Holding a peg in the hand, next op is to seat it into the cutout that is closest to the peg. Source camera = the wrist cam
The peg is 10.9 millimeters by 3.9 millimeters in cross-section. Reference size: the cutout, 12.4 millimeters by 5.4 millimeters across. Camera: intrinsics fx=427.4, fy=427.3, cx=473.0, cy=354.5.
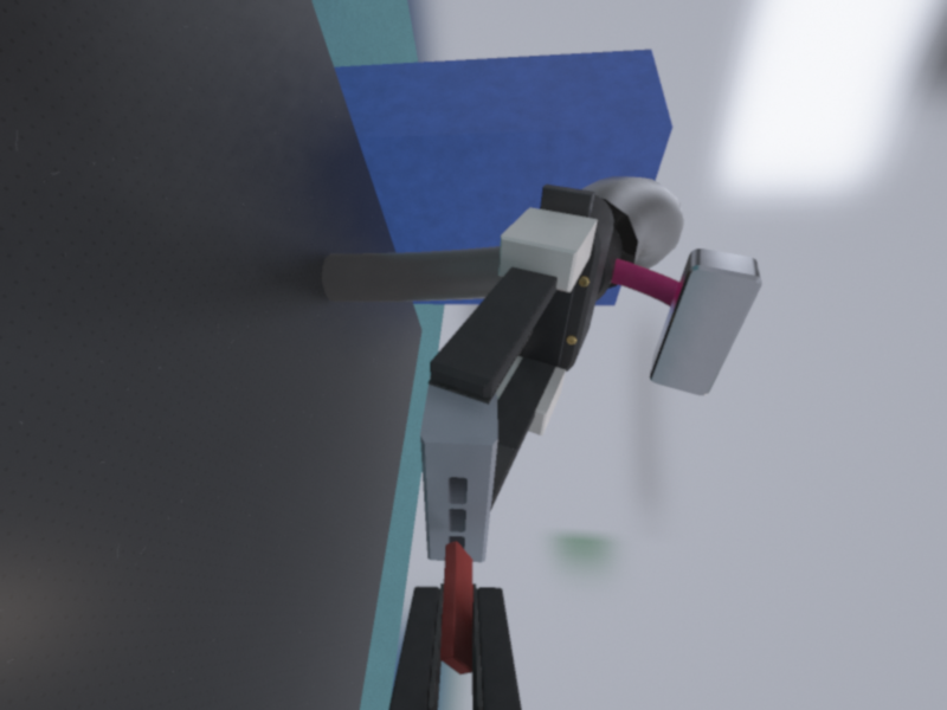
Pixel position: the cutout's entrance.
(456, 520)

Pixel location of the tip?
(459, 551)

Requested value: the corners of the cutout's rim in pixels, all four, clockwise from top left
(447, 508), (466, 509), (465, 532), (447, 531)

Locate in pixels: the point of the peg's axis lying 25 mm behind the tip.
(456, 652)

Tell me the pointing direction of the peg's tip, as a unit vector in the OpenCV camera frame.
[0.00, -0.59, 0.81]

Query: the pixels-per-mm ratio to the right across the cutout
3.4

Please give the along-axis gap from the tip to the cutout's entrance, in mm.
8 mm

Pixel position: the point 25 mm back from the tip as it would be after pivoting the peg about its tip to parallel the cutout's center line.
(453, 653)

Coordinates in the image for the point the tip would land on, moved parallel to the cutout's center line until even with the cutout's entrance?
(460, 524)

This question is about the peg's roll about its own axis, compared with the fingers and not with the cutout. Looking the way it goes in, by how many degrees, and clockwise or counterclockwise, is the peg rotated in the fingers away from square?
It's rotated 27° counterclockwise away from square.

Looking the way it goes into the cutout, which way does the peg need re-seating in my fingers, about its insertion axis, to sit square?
Clockwise

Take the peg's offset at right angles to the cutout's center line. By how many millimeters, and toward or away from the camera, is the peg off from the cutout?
2 mm away from the camera.

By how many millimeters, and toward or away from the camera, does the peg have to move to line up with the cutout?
2 mm toward the camera.

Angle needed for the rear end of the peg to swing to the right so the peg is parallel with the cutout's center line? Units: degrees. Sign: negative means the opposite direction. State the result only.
-2

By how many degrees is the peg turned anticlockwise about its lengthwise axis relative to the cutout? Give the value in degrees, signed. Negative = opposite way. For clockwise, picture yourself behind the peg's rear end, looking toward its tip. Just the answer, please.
27

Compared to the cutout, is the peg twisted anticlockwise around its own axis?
yes

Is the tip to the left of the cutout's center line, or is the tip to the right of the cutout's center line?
right

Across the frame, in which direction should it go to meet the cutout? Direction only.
left

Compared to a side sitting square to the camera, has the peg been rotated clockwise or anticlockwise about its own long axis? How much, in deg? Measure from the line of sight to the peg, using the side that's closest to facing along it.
anticlockwise, 27°

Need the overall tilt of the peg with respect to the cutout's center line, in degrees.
2°
